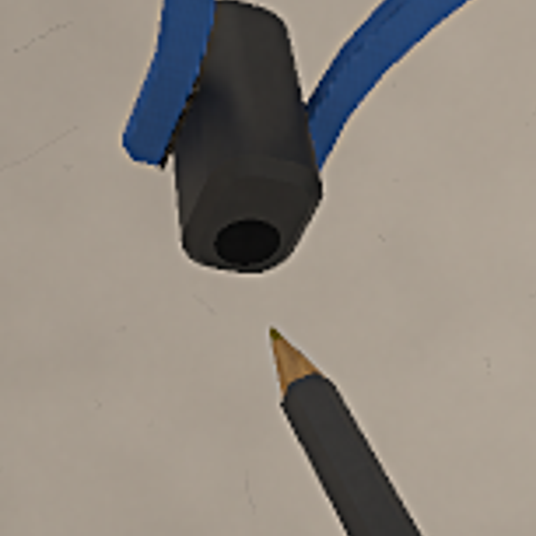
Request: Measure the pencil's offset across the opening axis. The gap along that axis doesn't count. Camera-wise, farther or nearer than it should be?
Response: Nearer
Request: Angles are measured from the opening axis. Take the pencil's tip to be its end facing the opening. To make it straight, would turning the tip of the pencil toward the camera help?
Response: Yes
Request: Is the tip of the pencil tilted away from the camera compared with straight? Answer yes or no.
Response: yes
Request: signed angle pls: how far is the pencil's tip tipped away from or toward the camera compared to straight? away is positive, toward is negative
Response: +7.9°
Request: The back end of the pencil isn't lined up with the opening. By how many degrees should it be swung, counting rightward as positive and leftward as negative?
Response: -13.2°
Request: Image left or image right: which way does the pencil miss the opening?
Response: Image right
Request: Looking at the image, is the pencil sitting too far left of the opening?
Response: No
